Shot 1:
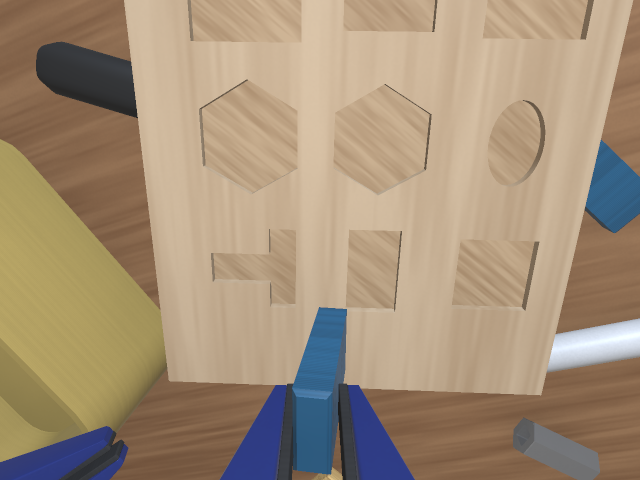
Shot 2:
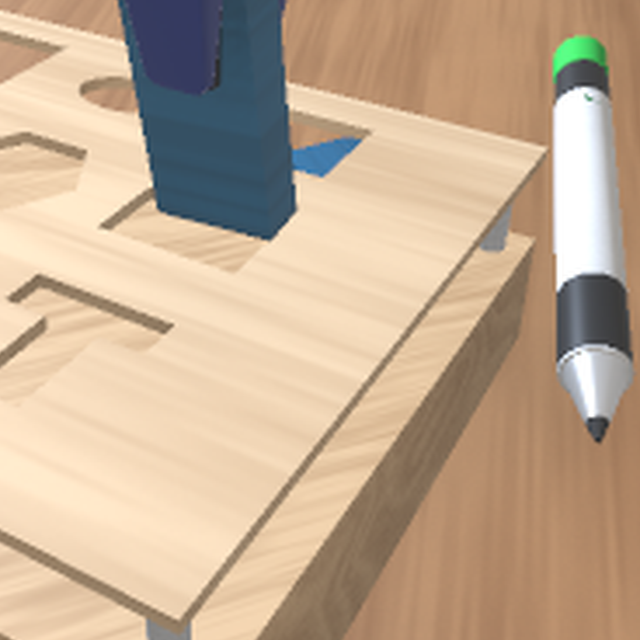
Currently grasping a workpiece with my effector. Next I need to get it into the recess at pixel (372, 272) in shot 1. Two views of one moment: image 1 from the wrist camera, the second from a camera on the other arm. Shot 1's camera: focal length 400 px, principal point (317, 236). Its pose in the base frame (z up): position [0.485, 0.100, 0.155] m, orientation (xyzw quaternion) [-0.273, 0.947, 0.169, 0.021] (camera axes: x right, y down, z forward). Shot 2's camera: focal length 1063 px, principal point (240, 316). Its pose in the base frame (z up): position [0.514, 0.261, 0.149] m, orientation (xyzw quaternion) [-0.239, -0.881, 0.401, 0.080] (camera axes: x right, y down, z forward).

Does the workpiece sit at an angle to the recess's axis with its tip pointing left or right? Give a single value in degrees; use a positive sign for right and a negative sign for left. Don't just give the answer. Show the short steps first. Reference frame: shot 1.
Tip at (332, 337)
30 mm back along its center line: (316, 413)
If it were straight, that would be at (333, 422)
The difference has a component of 15.6 px left
At about 5.11 px/mm, that's 15.6 / 5.11 = 3.1 mm
Its rear end leans asin(3.1 / 30) = 6° that way, so its tip points right
Answer: 6
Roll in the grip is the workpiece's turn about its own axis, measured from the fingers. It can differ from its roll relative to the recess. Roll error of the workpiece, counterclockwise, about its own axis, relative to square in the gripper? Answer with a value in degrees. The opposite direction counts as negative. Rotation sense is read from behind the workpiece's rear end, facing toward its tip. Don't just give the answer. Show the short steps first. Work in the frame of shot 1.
Across its tip, its midline runs from (322, 336) to (342, 338)
Square in the fingers, that would run from (322, 336) to (342, 338)
So it's rolled about 0°
Answer: 0
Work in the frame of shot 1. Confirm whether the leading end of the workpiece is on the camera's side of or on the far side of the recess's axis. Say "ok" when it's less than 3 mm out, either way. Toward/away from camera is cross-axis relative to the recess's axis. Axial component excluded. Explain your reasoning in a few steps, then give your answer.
Shot 1: tip at (332, 337), recess at (372, 272)
Shot 2: tip at (227, 217), recess at (189, 227)
Let g be the gap along the axis, d the offset away from shot 1's camera, and s the offset to the right in shot 1
s ≈ -12.8 mm
In shot 1 it looks 14.3 mm out along the axis: 0.41 g + 0.91 d + 0.13 s = 14.3
In shot 2 it looks 1.3 mm out along the axis: 0.85 g - 0.23 d + 0.48 s = 1.3
Solving: g = 12.0 mm, d = 12.1 mm
Answer: far side
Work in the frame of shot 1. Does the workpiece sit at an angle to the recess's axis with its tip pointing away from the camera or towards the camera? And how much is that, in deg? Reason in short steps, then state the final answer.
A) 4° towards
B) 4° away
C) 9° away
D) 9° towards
Tip at (332, 337)
30 mm back along its center line: (316, 413)
If it were straight, that would be at (333, 422)
The difference has a component of 9.1 px towards the camera
At about 4.18 px/mm, that's 9.1 / 4.18 = 2.2 mm
Its rear end leans asin(2.2 / 30) = 4° that way, so its tip points away from the camera
Answer: B
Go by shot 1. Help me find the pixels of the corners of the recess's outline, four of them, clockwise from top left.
(349, 229), (402, 231), (394, 312), (345, 311)
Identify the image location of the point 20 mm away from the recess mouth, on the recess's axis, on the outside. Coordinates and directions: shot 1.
(381, 306)
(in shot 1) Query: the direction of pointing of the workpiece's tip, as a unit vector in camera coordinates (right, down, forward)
[0.14, -0.25, 0.96]
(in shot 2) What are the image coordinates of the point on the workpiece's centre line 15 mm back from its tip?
(214, 121)
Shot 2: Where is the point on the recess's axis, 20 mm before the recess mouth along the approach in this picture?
(185, 110)
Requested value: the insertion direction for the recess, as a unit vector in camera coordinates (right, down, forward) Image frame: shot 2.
[0.00, 0.80, 0.60]
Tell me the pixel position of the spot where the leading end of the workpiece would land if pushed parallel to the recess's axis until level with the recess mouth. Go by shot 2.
(228, 289)
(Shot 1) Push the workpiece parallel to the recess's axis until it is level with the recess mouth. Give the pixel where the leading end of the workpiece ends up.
(332, 314)
